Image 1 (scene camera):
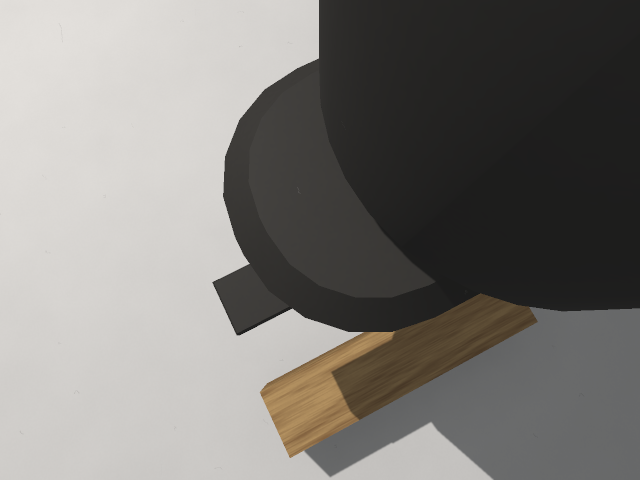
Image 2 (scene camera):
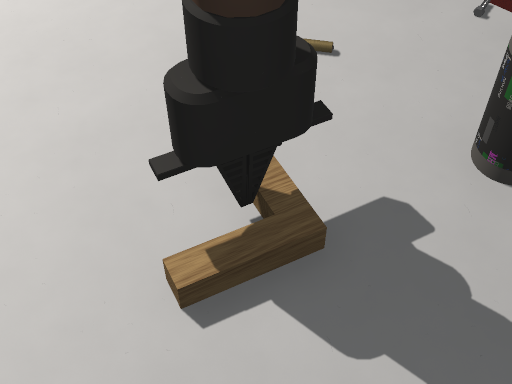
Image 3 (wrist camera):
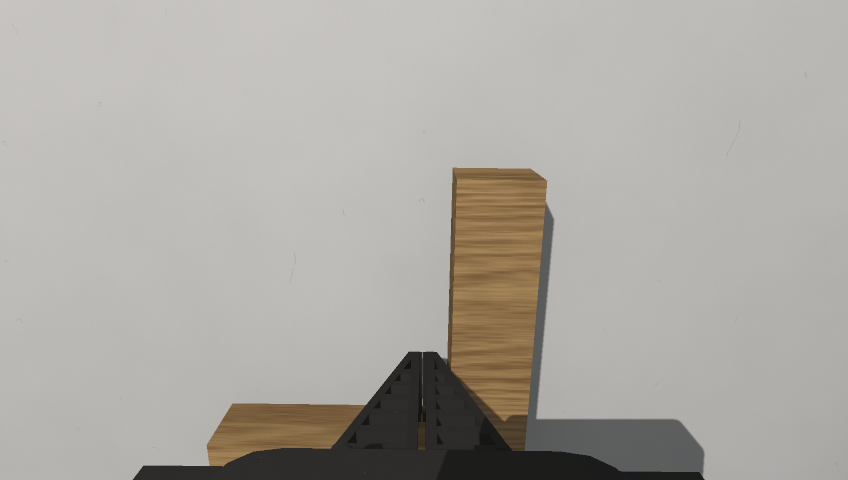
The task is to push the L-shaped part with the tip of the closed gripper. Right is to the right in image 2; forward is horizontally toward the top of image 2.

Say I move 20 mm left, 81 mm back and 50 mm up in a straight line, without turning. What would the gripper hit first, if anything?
Nothing
